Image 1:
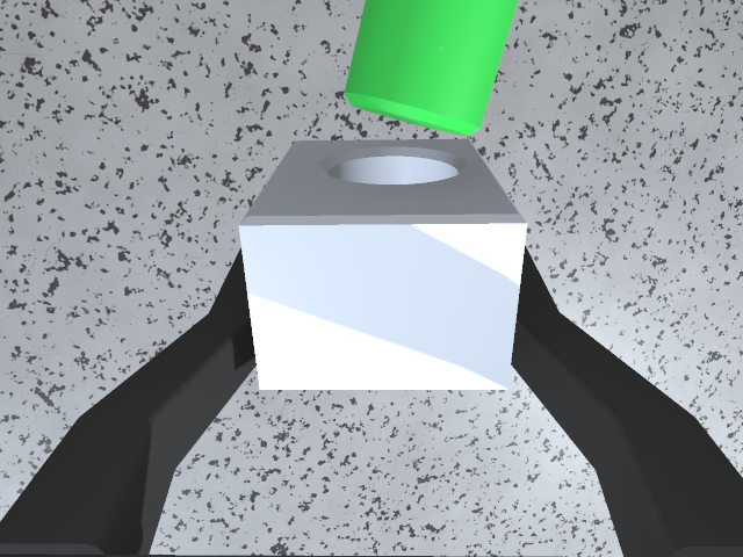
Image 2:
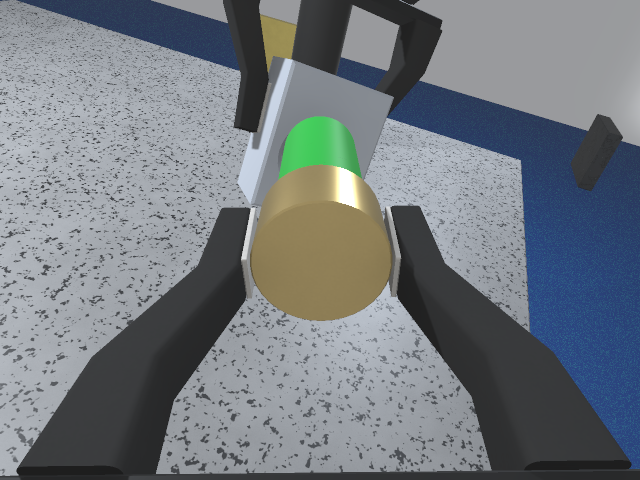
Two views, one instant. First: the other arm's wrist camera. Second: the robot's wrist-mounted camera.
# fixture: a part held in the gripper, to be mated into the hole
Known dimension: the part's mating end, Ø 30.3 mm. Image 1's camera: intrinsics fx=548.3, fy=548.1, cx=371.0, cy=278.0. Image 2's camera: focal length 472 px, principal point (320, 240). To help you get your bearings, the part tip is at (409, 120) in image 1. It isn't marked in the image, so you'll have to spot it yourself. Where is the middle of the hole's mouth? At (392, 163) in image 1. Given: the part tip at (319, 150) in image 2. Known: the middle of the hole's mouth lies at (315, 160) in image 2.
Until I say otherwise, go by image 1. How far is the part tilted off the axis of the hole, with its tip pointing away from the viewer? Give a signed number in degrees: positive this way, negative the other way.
-12
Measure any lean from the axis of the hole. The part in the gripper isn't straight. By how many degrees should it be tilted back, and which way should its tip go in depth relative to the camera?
12°, tip away from the camera
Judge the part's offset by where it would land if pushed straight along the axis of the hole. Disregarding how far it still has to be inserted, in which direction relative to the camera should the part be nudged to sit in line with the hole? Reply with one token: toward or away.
away
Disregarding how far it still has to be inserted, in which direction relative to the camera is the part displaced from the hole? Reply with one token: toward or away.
toward
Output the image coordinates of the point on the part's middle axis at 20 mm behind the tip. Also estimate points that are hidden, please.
(435, 23)
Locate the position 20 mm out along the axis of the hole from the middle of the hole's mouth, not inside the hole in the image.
(393, 73)
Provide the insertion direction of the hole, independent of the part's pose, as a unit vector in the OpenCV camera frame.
[0.01, 0.90, 0.44]
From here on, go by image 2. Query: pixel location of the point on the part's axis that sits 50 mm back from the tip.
(320, 199)
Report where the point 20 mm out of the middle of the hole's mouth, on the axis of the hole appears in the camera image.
(329, 171)
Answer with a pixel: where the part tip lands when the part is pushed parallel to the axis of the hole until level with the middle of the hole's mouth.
(312, 144)
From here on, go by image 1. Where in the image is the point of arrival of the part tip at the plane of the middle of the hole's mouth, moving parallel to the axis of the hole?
(408, 170)
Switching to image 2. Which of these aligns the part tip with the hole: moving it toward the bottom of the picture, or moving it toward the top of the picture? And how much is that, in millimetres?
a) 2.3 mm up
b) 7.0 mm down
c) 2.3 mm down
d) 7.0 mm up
b
